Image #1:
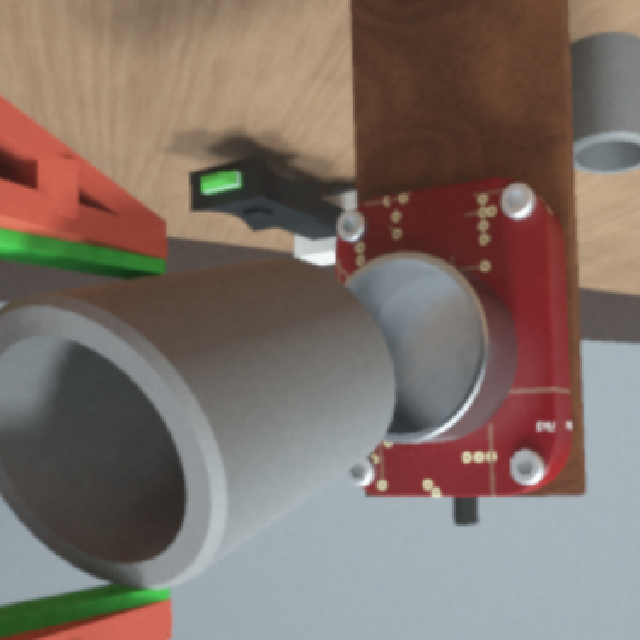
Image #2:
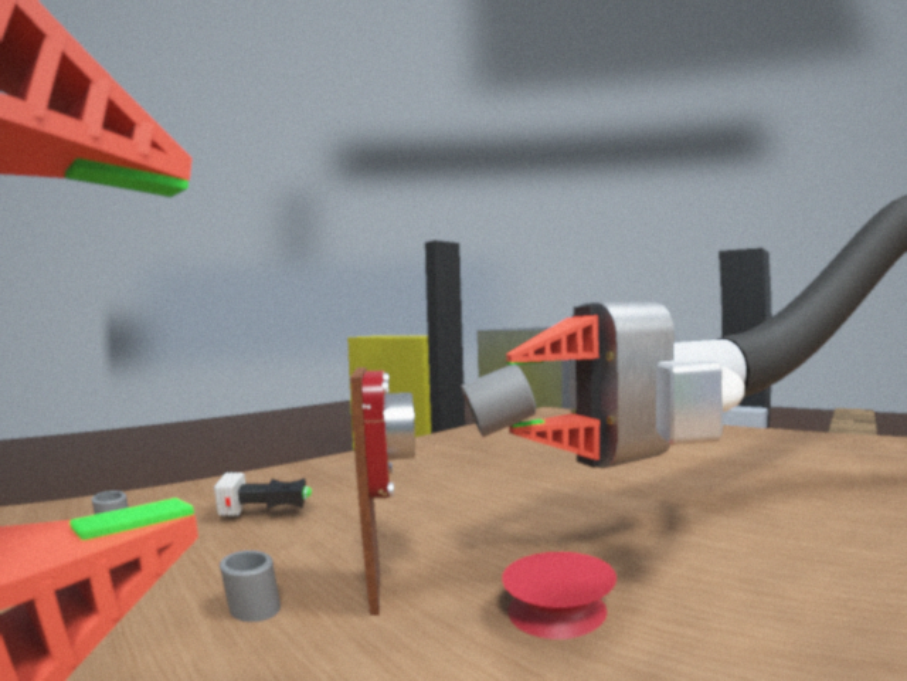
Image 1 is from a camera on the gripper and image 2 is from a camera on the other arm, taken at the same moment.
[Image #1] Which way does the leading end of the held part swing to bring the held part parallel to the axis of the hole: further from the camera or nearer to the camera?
nearer

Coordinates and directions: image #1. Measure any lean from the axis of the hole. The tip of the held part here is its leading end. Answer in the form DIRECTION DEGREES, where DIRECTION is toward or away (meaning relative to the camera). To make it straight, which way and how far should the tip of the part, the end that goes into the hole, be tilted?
toward 4

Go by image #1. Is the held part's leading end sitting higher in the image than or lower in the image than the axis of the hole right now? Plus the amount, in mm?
lower, 5.7 mm

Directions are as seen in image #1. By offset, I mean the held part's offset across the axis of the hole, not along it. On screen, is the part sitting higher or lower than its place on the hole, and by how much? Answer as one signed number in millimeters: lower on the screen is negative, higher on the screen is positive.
-5.7 mm

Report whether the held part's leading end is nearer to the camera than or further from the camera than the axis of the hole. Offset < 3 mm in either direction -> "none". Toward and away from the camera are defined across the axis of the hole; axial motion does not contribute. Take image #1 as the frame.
nearer

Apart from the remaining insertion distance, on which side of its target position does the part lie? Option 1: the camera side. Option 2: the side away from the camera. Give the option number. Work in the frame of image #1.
1

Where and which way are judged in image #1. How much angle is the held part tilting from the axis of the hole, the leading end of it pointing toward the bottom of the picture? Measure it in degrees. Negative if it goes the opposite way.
-19

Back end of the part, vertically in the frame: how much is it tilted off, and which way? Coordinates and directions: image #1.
19°, down
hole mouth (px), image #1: (399, 347)
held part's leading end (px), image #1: (296, 370)
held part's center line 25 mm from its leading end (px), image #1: (124, 440)
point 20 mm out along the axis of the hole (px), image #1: (322, 332)
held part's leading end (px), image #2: (472, 411)
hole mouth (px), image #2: (413, 426)
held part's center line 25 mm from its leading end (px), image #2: (517, 392)
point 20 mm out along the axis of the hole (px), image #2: (452, 423)
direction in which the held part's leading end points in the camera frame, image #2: [-0.93, 0.37, -0.10]
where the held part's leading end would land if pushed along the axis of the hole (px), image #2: (412, 414)
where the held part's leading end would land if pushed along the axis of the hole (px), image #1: (418, 383)
